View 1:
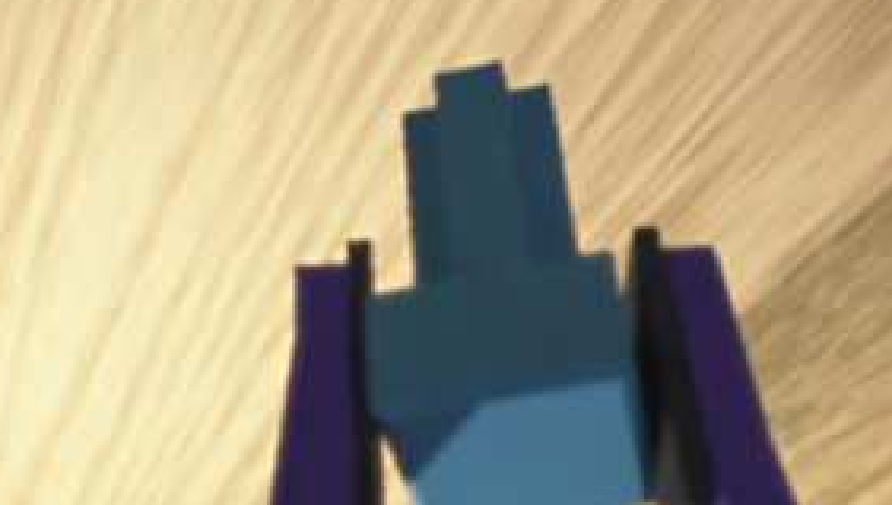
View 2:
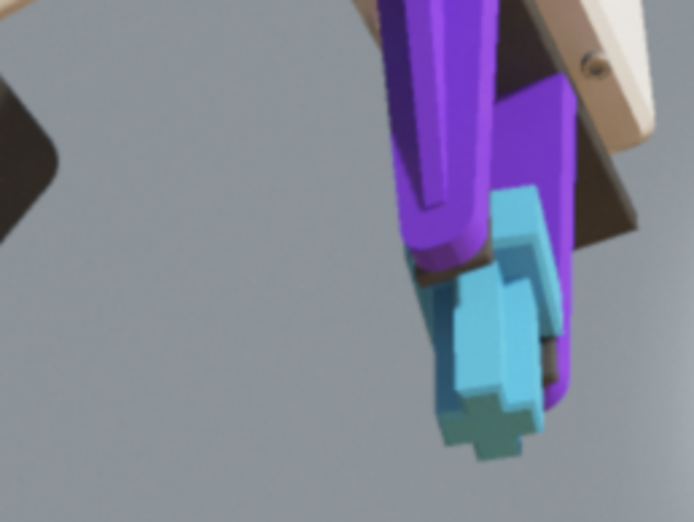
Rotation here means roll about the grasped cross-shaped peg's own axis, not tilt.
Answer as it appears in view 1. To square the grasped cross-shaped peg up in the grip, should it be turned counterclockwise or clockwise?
clockwise
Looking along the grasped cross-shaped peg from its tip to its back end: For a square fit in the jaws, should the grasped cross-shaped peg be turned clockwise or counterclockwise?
counterclockwise
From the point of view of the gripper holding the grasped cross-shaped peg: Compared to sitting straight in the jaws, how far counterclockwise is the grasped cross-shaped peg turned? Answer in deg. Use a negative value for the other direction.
12
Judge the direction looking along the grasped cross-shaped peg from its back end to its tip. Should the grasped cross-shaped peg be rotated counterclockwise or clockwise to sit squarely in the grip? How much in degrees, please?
clockwise, 12°
